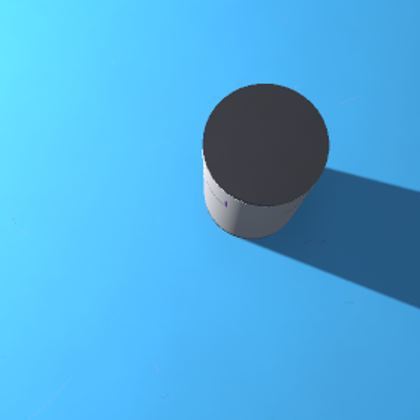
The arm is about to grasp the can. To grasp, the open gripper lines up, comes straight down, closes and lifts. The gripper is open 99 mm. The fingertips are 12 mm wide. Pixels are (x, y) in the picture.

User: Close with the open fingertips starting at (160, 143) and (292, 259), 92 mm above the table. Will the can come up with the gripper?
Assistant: No
